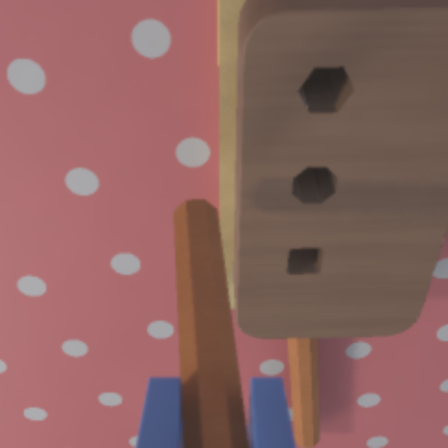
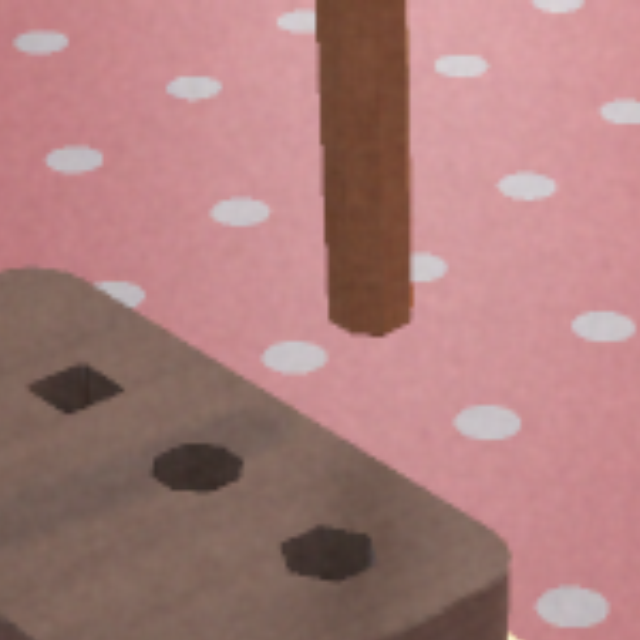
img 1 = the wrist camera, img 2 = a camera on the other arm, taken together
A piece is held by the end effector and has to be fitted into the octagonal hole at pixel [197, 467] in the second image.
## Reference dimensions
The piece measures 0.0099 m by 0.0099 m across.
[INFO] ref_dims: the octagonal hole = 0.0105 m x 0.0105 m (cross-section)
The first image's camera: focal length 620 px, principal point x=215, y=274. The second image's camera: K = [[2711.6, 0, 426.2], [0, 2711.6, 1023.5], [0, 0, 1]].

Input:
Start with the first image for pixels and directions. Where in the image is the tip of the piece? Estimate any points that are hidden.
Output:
x=195, y=216
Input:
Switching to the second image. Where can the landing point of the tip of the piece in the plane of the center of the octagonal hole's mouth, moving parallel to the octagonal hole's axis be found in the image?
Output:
x=371, y=385
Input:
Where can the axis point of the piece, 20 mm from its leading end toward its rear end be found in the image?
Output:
x=366, y=162
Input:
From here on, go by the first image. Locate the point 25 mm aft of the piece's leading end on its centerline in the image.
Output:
x=202, y=292
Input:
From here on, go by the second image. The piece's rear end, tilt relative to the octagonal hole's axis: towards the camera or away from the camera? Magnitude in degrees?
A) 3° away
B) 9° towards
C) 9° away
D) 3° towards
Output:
D
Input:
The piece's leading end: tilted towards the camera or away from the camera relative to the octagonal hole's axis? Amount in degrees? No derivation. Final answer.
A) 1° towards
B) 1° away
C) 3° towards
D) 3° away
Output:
D
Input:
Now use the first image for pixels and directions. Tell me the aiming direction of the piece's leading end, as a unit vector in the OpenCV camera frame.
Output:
[-0.08, -0.66, 0.74]
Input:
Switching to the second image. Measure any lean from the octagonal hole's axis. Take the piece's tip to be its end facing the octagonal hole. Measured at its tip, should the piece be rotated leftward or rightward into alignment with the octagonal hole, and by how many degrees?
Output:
Leftward, 2°
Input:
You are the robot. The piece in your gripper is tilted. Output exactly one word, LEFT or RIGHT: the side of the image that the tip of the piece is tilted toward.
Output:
RIGHT
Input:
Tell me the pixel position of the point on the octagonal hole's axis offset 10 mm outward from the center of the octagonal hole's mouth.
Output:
x=193, y=391
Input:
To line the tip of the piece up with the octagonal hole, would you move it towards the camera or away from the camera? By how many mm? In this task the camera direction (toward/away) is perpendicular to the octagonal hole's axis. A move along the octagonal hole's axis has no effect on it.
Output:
18 mm towards
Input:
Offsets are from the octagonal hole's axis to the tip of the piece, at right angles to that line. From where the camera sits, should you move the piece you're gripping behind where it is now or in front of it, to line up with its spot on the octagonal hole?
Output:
In front
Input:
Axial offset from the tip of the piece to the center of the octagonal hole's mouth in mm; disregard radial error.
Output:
9 mm
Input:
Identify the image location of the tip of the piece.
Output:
x=371, y=316
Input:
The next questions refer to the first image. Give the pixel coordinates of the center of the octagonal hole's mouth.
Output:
x=314, y=185
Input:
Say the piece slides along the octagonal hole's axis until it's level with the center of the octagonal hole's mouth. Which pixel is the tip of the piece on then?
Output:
x=195, y=191
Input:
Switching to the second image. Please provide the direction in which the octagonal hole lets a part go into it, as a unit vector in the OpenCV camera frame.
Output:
[-0.01, 0.73, 0.68]
